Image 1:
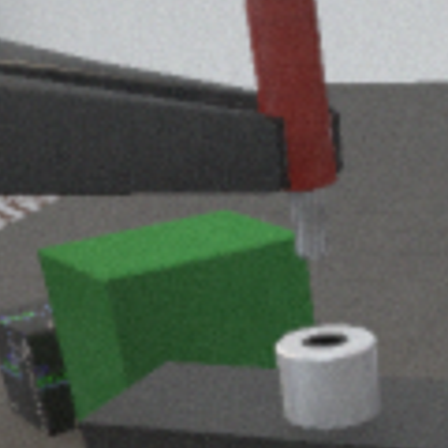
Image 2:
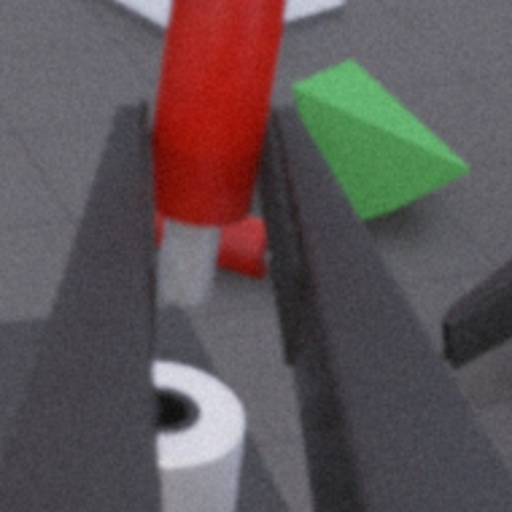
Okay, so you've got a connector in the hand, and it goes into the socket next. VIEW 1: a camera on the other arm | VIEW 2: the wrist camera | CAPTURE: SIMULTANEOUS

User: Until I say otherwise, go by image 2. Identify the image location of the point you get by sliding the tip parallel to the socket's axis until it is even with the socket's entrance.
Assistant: (171, 407)
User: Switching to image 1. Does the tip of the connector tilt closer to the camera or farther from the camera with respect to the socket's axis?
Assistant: Farther
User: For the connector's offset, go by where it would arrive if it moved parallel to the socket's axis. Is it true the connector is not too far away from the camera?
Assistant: Yes
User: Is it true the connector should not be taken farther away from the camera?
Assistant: No
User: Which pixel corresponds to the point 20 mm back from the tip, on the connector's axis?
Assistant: (295, 117)
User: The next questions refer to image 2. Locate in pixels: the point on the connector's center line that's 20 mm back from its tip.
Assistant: (210, 117)
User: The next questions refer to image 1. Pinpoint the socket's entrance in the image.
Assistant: (325, 340)
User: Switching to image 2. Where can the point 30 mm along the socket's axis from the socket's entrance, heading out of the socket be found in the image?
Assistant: (185, 154)
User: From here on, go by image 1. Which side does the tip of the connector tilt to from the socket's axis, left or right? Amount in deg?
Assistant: 1 degree right
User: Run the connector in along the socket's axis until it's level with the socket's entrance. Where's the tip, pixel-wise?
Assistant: (323, 343)
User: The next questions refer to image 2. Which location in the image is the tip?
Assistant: (182, 295)
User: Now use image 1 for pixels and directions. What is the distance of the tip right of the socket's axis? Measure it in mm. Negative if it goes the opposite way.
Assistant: -0.4
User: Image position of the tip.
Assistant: (313, 256)
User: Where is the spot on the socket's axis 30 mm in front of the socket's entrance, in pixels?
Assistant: (303, 142)
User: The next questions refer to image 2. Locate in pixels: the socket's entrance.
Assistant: (160, 409)
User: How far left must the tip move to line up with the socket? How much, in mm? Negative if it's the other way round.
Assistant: 1.1
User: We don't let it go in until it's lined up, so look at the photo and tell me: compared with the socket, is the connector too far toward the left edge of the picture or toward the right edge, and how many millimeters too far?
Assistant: Toward the right edge, 1.1 mm
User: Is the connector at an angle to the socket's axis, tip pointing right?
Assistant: No
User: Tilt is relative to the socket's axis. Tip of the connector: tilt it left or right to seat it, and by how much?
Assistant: Right by 3°
